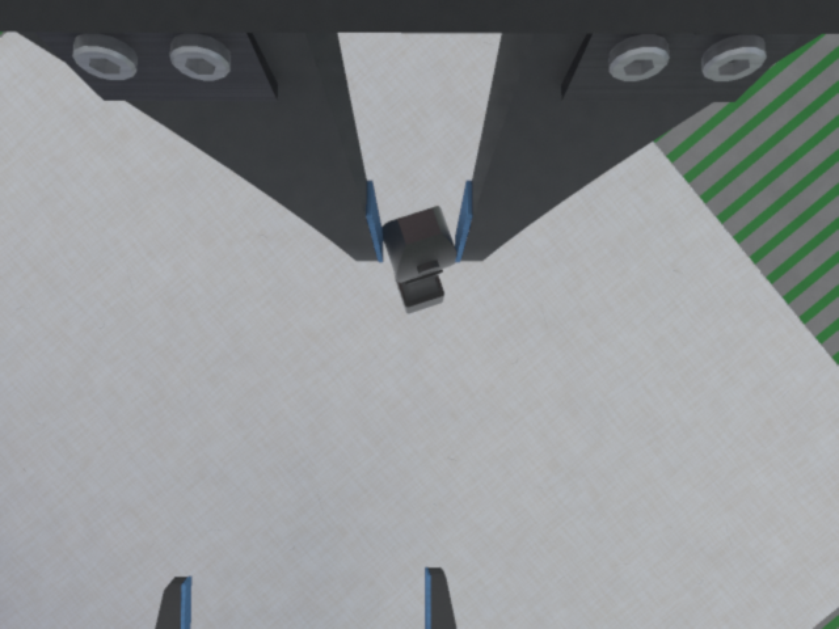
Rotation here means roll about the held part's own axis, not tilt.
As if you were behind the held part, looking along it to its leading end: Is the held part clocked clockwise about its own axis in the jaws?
No
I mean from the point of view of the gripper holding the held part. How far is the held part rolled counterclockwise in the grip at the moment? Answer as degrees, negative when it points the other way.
19
